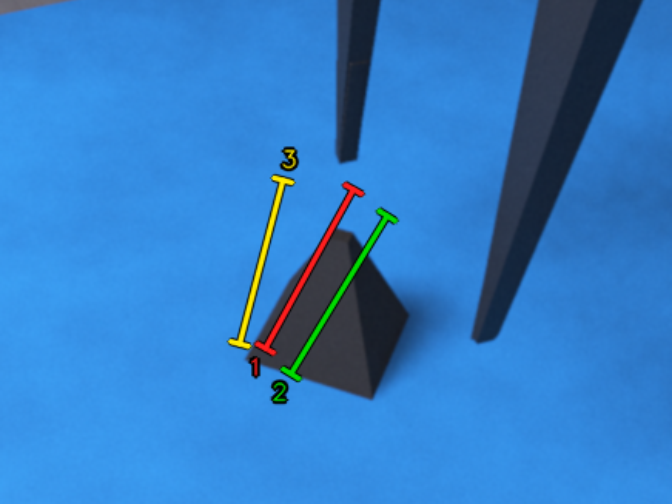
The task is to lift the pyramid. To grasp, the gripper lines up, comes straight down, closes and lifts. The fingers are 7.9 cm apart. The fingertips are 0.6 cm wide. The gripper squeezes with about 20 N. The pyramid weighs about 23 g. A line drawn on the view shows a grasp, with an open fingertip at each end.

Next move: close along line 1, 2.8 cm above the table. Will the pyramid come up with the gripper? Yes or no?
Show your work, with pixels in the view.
Open fingertips: (265, 348) and (353, 189)
Way in: clear.
The fingers overlap it by 0.9 cm from their tips.
Width at the pads: 1.5 cm
Once gripped, the pads press on it about 25° from head-on.
Weight: about 23 g
Center of mass: (332, 309), 0.6 cm horizontally from the middle of where it's gripped
The pads can hold that.
Answer: Yes
